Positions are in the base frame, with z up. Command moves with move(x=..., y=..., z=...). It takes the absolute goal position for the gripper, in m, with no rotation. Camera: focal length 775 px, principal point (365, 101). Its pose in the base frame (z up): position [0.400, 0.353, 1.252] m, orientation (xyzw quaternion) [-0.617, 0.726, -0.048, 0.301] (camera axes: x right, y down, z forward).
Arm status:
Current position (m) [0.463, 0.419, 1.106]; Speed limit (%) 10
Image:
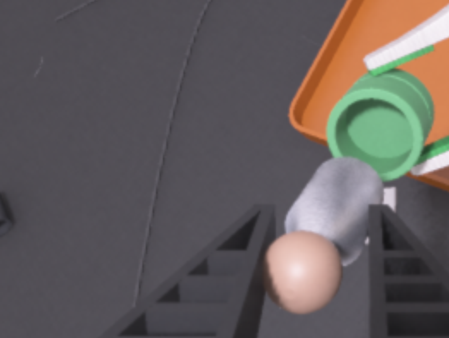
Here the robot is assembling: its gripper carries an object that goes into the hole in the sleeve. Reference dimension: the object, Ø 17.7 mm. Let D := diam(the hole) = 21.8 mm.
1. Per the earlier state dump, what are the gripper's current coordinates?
[0.463, 0.419, 1.106]
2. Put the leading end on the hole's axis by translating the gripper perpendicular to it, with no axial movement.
move(x=0.466, y=0.418, z=1.109)
